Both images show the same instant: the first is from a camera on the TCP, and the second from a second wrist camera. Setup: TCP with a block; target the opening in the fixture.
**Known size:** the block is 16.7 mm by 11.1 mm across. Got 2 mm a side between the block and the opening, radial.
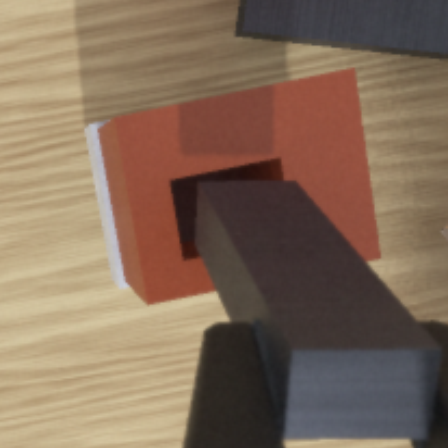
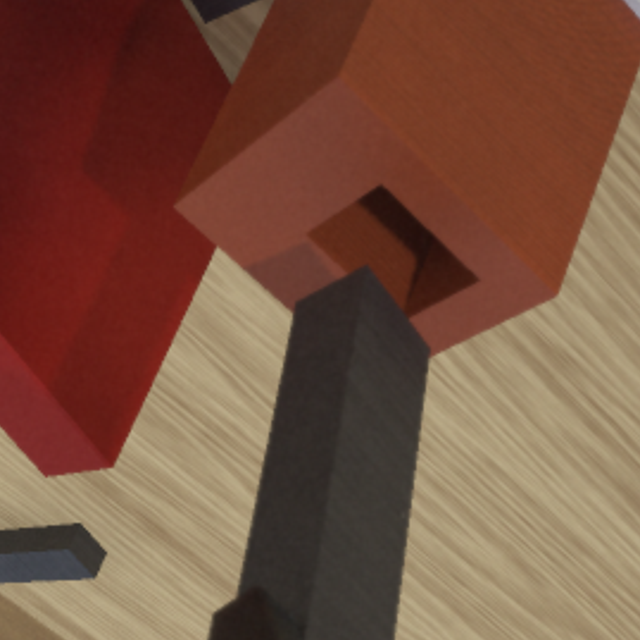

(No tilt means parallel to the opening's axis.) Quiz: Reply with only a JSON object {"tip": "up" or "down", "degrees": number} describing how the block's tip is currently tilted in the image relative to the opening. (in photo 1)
{"tip": "up", "degrees": 13}
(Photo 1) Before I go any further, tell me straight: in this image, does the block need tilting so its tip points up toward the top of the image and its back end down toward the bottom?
No
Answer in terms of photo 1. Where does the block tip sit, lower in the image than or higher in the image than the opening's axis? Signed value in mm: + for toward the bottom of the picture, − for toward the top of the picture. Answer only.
0
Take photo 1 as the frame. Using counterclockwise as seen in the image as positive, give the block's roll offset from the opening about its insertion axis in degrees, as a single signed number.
-11
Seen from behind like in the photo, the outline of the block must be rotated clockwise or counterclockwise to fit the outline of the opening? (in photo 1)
counterclockwise
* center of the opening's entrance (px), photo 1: x=231, y=209
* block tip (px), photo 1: x=244, y=212
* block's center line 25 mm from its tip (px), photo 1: x=271, y=254
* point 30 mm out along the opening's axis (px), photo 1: x=262, y=214
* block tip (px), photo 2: x=363, y=324
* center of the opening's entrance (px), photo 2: x=391, y=257
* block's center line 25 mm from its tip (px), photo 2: x=342, y=454
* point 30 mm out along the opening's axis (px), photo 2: x=323, y=421
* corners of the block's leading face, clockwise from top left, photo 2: x=295, y=301, x=367, y=263, x=430, y=348, x=360, y=381
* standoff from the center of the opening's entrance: 13 mm
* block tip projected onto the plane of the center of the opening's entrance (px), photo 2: x=392, y=255
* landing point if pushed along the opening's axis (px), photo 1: x=232, y=210
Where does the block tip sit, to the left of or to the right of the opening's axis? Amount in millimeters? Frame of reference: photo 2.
0 mm
